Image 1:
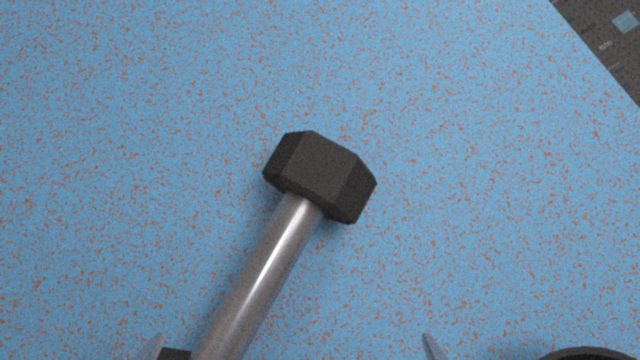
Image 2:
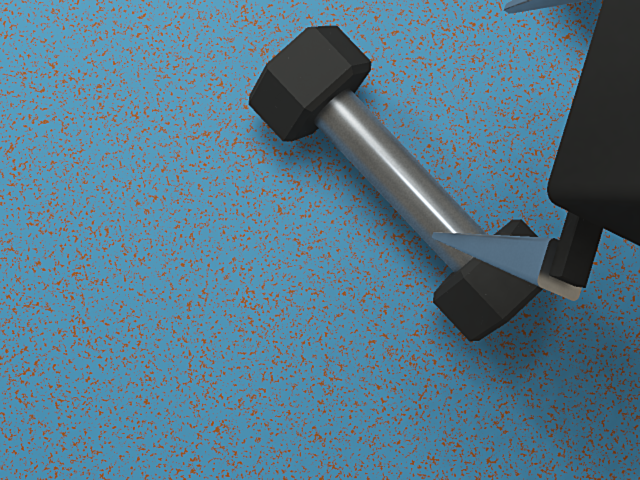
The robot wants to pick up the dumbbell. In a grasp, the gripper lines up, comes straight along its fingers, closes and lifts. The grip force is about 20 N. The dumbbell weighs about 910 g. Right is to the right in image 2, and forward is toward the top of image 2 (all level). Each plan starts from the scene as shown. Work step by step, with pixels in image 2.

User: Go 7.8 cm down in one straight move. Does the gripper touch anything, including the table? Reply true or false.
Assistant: Path of the gripper's tip: (472, 121) to (445, 158)
Height above the table: 8.4 cm to 0.5 cm
After 5.9 cm, a finger hits the dumbbell at (461, 270).
Answer: true

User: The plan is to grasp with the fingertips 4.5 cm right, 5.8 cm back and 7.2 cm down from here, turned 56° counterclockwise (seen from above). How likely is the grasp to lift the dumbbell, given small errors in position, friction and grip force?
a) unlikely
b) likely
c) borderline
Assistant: Open fingertips: (475, 193) and (604, 352)
Their height above the table: 1.2 cm
Way in: clear.
The fingers overlap it by 1.7 cm from their tips.
They only catch its edge, so the first finger pushes it aside.
Answer: a
